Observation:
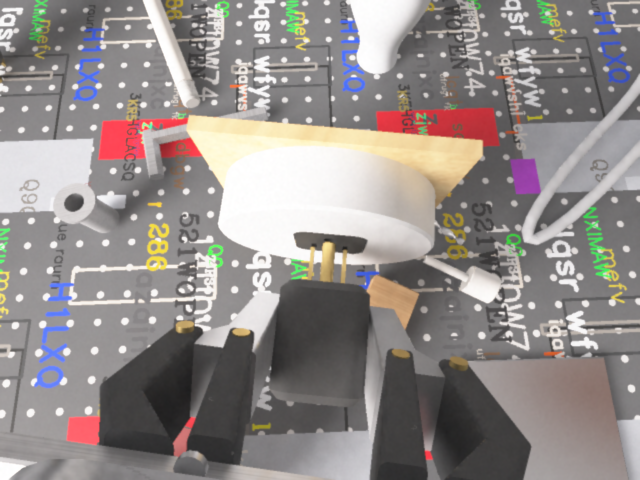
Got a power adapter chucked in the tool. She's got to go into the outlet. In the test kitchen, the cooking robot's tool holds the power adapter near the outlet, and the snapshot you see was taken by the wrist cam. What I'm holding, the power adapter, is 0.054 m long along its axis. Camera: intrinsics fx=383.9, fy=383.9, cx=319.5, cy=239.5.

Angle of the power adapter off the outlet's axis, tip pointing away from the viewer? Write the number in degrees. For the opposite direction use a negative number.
0
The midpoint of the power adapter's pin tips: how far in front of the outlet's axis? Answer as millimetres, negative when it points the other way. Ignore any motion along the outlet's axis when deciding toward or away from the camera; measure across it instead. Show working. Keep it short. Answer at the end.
Tip at (329, 246), outlet at (329, 243)
Gap along the axis ≈ 2.3 mm
Pushed straight in, it lands at (329, 240)
Its miss has a component of 3.2 px toward the viewer
Scale that way ≈ 0.62 px/mm
Offset = 3.2 / 0.62 = 5.2 mm
Answer: 5.2
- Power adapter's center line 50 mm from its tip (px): (316, 384)
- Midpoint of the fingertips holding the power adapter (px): (322, 326)
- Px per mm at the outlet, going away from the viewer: 0.6
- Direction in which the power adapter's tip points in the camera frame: [0.09, -0.96, 0.25]
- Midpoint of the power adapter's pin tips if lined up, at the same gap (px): (329, 249)
